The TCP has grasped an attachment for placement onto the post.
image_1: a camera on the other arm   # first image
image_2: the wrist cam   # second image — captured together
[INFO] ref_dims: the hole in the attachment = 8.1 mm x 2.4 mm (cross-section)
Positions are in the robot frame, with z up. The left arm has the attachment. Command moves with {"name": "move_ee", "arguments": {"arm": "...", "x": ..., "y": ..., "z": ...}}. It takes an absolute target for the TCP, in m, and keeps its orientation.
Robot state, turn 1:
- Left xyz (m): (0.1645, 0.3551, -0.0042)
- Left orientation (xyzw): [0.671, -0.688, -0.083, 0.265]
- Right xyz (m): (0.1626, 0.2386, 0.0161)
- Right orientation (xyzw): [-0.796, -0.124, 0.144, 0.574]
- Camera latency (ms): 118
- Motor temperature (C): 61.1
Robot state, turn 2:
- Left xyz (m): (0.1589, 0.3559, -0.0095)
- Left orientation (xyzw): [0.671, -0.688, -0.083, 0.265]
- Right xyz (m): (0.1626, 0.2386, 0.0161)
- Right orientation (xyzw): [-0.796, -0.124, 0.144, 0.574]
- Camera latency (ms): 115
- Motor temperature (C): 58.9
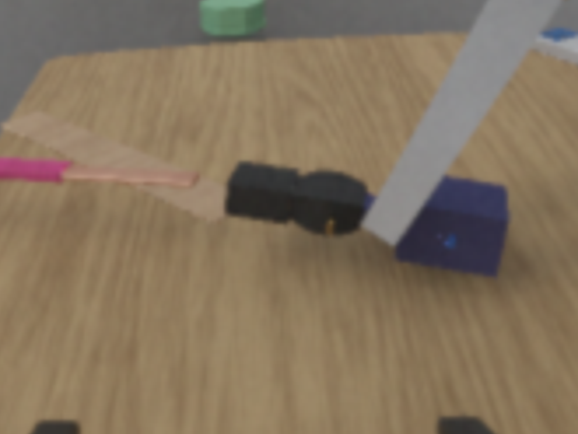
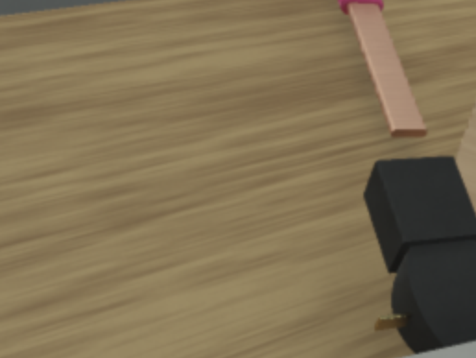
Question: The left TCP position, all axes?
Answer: (0.1589, 0.3559, -0.0095)
